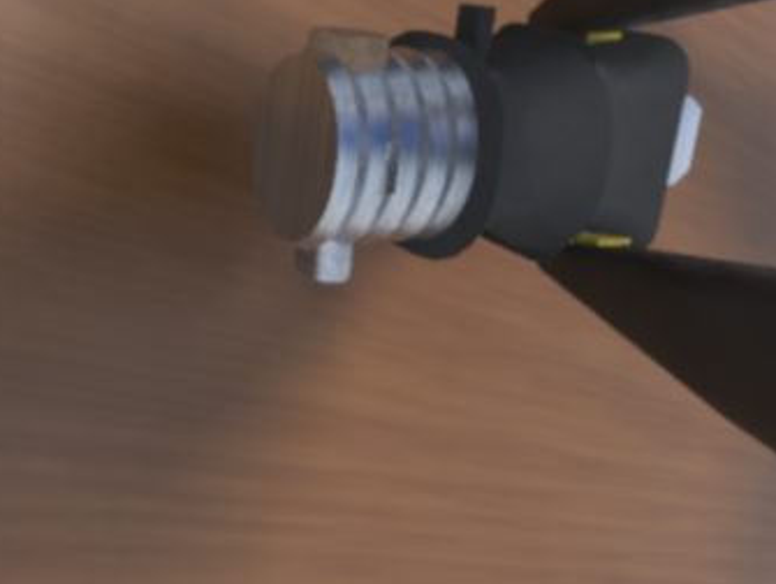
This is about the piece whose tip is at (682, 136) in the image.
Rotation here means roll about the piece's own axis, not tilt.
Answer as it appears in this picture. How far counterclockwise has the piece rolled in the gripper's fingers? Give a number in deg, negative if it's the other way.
-16

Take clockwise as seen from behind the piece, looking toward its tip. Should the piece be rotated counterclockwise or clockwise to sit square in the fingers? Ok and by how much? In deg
16° counterclockwise
